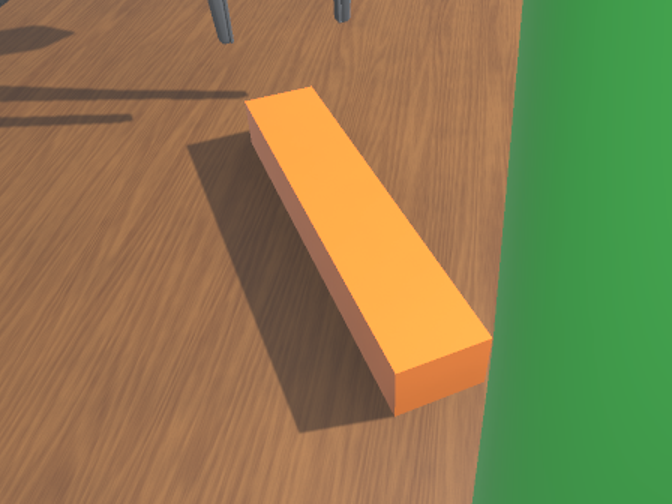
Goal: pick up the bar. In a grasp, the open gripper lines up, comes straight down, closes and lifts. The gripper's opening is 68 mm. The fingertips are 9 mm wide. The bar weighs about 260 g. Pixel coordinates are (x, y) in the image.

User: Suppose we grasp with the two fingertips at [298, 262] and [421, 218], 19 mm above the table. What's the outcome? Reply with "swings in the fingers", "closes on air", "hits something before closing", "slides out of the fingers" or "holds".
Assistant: holds
